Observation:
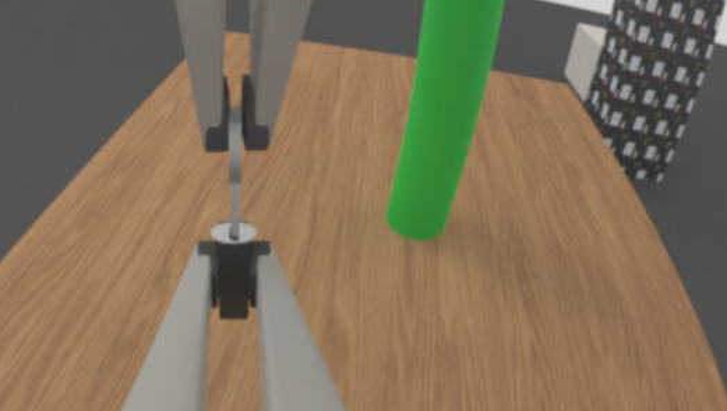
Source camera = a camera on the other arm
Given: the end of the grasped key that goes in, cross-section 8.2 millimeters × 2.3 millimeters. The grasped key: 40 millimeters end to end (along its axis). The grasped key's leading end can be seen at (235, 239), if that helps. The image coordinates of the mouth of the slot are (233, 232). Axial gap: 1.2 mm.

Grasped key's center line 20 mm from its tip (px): (235, 175)
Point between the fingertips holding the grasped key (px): (234, 139)
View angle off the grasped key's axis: 66.1°
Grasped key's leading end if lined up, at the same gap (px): (233, 229)
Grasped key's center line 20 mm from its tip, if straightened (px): (235, 177)
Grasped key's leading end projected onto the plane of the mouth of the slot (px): (235, 243)

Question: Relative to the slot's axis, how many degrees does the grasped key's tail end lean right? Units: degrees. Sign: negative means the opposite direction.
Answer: -0.1

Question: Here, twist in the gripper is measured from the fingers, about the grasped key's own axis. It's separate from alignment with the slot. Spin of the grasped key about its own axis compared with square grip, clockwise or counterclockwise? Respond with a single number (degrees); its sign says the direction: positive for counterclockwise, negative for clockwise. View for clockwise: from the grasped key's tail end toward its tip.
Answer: -6.2

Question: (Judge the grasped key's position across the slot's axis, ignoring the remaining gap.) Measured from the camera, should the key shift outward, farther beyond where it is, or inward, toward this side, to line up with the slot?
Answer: Outward

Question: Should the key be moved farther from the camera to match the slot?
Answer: Yes

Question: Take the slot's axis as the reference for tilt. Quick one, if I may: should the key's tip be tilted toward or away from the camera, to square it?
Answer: Away

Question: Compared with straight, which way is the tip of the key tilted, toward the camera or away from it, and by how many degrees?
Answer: Toward the camera, 3.8°
